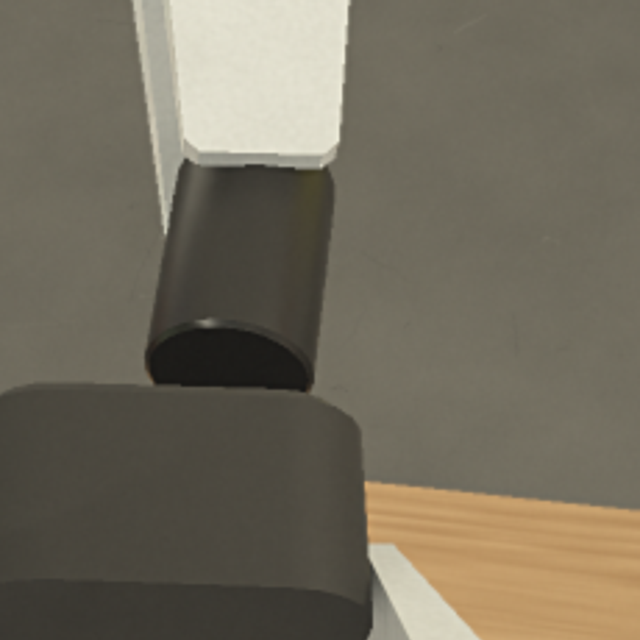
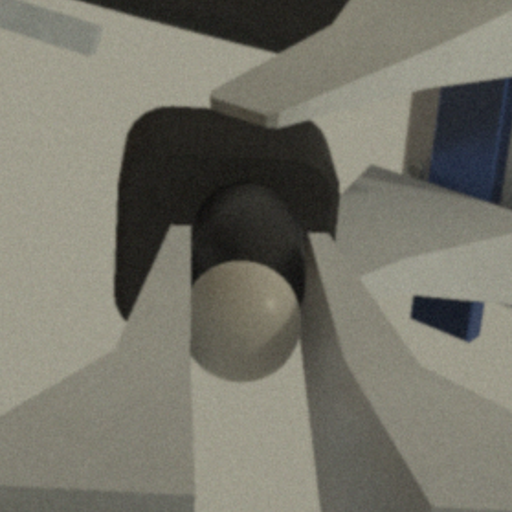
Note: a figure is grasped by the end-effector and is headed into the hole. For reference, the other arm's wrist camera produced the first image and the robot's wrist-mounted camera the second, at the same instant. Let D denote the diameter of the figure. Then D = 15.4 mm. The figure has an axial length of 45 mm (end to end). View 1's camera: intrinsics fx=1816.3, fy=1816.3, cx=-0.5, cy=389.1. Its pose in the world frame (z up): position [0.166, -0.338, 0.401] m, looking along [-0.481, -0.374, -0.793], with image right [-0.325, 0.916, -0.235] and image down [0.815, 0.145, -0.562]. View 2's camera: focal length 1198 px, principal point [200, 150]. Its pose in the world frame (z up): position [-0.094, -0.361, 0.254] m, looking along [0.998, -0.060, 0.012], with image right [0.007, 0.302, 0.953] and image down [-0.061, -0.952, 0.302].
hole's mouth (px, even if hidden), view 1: [196, 457]
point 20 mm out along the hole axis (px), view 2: [250, 288]

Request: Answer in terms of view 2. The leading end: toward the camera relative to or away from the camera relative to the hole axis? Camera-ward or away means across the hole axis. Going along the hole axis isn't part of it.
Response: toward

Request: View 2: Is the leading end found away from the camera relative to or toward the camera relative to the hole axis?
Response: toward

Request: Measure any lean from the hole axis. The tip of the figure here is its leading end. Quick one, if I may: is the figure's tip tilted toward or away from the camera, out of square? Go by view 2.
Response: Away

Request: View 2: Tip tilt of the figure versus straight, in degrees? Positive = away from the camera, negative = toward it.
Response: +9°
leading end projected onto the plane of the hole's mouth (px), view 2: [248, 212]
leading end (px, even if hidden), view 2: [250, 234]
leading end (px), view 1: [227, 375]

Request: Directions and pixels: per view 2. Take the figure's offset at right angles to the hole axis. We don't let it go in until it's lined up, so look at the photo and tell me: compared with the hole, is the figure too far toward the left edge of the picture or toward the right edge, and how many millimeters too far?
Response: Toward the right edge, 1 mm

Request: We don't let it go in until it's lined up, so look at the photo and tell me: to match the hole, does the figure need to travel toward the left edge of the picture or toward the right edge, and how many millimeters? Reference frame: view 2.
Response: Toward the left edge, 1 mm
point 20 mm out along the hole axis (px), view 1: [193, 267]
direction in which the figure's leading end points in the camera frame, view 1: [-0.19, 0.82, -0.55]
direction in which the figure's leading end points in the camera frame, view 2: [0.07, -0.20, 0.98]
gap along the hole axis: 8 mm
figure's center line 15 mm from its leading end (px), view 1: [246, 247]
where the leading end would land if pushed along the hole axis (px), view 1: [229, 457]
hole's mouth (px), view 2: [245, 229]

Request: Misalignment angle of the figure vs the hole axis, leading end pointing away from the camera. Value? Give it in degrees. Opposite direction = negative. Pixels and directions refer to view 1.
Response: -5

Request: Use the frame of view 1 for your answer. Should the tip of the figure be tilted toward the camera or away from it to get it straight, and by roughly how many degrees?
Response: Away from the camera, 5°
